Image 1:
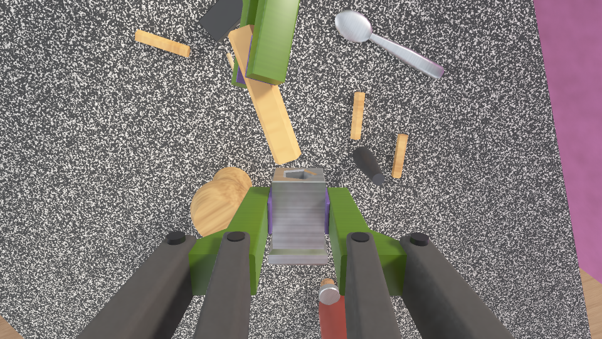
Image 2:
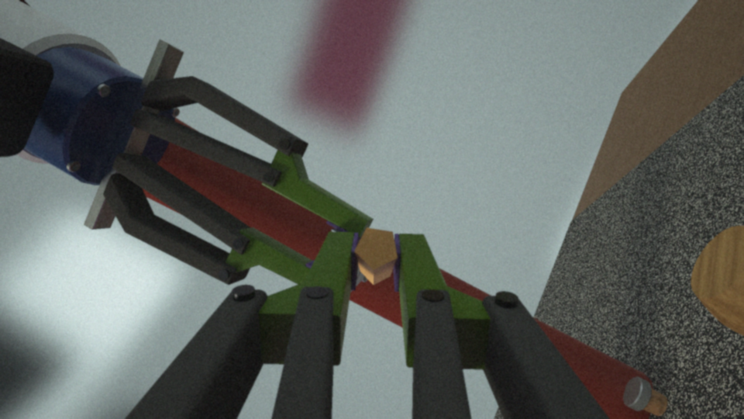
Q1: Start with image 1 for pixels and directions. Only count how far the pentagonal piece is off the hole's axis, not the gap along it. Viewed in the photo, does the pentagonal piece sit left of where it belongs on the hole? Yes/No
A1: Yes
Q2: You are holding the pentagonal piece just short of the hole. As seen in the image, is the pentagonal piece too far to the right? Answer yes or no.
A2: No
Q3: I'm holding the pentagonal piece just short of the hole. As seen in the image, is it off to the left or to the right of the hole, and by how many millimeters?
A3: To the left, 4.1 mm
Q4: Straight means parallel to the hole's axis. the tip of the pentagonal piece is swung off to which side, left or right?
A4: right
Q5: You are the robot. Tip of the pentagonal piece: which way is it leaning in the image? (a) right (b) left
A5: a
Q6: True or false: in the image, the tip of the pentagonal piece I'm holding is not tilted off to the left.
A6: True
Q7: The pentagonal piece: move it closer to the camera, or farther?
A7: Closer
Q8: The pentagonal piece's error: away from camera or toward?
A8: Away from the camera.
